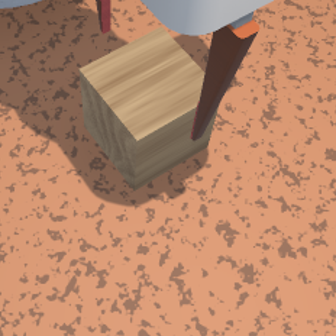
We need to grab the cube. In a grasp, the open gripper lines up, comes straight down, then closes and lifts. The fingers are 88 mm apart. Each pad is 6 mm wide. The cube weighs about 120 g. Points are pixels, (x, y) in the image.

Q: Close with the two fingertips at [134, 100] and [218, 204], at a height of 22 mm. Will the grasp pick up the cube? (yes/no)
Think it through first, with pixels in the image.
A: Way in: a finger hits the cube at [131, 63].
Answer: no
